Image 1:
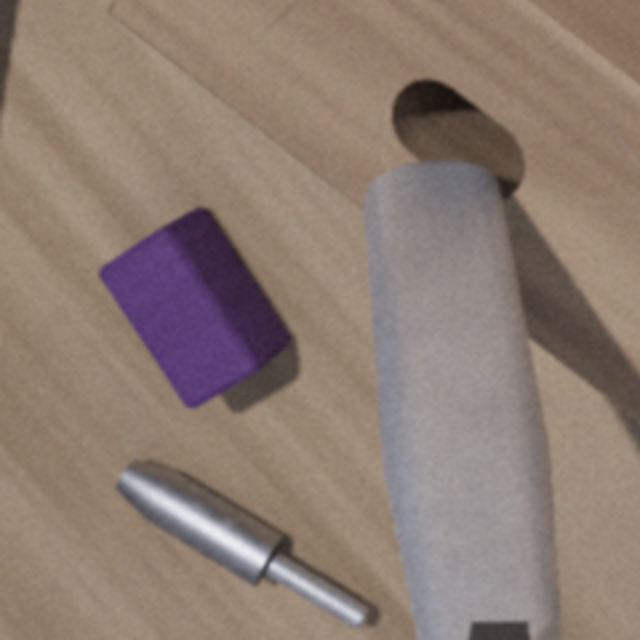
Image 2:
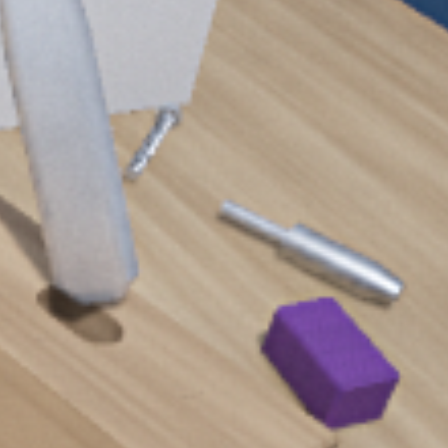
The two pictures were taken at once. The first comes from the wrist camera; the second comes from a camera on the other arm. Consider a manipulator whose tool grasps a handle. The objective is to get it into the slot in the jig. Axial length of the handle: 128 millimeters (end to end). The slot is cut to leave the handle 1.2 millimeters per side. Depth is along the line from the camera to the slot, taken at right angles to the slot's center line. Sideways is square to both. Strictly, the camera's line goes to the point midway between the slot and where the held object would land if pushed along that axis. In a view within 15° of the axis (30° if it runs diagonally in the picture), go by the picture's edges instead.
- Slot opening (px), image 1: [457, 141]
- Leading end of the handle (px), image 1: [429, 179]
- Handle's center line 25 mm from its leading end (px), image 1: [446, 302]
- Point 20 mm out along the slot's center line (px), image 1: [385, 202]
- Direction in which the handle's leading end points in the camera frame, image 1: [-0.14, -0.55, 0.83]
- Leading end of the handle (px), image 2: [100, 296]
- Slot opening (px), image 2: [79, 314]
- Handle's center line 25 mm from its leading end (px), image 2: [75, 176]
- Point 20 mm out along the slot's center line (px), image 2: [109, 232]
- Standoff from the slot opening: 3 mm
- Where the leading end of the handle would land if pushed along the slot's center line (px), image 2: [96, 306]
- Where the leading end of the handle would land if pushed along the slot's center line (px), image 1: [438, 172]

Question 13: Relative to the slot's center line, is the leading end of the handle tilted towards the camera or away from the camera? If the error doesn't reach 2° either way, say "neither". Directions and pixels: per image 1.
Away

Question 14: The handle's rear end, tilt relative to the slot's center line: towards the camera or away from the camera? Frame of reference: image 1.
Towards

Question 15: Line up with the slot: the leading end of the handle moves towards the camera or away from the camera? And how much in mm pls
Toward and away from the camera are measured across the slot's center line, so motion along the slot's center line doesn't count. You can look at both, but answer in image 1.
5 mm towards

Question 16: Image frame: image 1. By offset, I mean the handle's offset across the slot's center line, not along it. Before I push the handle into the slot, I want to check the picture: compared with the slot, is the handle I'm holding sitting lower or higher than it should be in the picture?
lower

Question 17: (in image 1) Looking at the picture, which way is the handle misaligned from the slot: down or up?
Down

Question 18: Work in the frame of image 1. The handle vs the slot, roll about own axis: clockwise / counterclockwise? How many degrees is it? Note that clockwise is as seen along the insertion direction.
32° counterclockwise

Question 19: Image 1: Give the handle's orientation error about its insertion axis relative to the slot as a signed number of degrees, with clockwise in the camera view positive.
-32°

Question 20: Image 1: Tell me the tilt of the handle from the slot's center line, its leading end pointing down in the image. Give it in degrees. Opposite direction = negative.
-27
